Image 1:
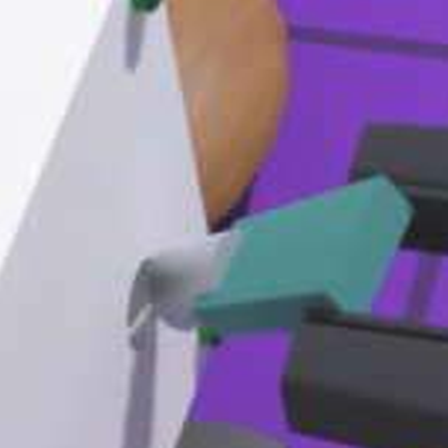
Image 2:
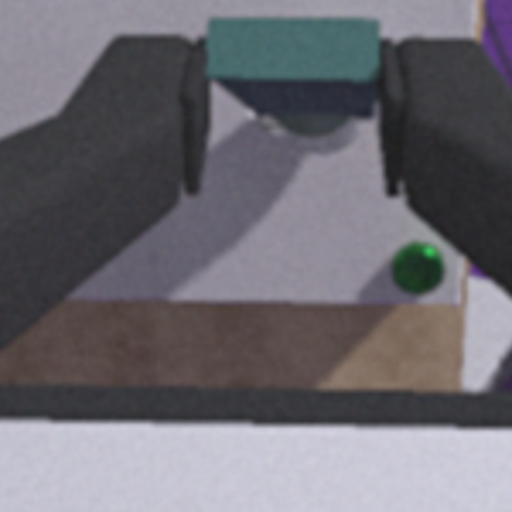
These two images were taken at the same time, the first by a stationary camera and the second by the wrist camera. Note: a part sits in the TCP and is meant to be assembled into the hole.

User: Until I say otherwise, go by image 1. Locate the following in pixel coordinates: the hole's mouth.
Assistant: (142, 304)
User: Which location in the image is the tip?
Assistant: (178, 287)
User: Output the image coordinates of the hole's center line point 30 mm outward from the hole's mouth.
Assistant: (401, 343)
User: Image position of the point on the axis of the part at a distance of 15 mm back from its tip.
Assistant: (272, 269)
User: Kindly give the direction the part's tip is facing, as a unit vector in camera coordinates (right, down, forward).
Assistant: [-0.72, 0.18, 0.67]
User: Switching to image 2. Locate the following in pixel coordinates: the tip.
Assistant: (323, 113)
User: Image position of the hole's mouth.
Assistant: (288, 93)
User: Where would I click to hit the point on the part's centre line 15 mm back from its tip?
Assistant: (308, 83)
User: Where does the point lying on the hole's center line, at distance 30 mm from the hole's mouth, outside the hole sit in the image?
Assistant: (284, 199)
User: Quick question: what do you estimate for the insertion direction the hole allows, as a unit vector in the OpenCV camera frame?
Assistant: [0.03, -0.35, 0.93]
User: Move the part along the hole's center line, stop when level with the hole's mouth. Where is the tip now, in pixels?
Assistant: (322, 104)
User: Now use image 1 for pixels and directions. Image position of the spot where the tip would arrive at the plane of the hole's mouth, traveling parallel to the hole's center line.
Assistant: (154, 284)
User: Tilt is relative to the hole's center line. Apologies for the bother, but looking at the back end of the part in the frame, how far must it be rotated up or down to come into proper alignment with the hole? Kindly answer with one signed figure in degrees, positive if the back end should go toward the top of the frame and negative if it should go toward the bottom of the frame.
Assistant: -13°
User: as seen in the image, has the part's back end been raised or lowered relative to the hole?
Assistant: it's been raised.
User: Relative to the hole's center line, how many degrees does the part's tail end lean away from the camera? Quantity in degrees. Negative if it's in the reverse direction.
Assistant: -31
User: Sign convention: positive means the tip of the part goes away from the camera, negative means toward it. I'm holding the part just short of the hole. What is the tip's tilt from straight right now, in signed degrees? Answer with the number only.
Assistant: 31
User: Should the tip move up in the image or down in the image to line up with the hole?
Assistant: Down
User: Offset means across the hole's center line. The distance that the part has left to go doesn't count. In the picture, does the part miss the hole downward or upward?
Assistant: It misses upward in the picture.
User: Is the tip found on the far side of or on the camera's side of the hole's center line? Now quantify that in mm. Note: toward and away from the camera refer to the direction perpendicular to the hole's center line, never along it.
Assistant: 3.5 mm to the far side
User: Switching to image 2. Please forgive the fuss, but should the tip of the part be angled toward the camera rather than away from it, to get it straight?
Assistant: Yes
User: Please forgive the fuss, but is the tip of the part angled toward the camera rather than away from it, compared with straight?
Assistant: No
